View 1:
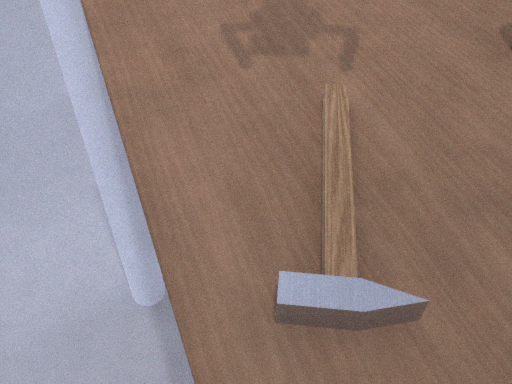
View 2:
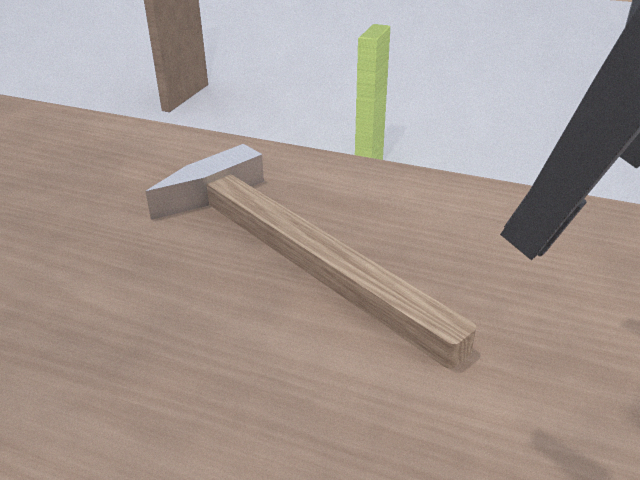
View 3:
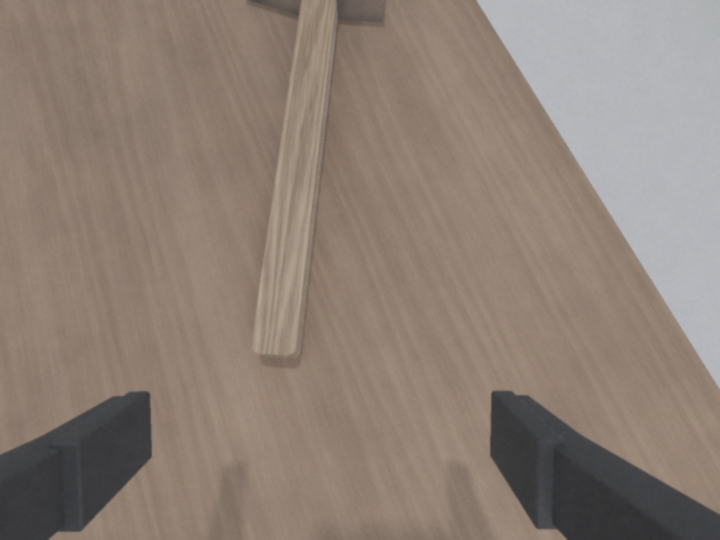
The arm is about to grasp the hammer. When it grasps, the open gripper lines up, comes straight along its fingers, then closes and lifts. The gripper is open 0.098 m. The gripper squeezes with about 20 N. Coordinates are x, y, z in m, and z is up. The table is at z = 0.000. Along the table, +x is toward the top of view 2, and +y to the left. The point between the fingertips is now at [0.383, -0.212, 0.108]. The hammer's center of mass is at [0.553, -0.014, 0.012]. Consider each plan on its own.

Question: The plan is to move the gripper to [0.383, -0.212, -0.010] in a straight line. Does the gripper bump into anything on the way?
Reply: Yes

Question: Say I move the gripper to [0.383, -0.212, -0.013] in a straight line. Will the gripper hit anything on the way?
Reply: Yes

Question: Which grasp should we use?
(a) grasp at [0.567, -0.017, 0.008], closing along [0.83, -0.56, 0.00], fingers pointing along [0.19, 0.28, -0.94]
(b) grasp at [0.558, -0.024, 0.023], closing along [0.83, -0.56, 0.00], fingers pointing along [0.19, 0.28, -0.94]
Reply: (a)
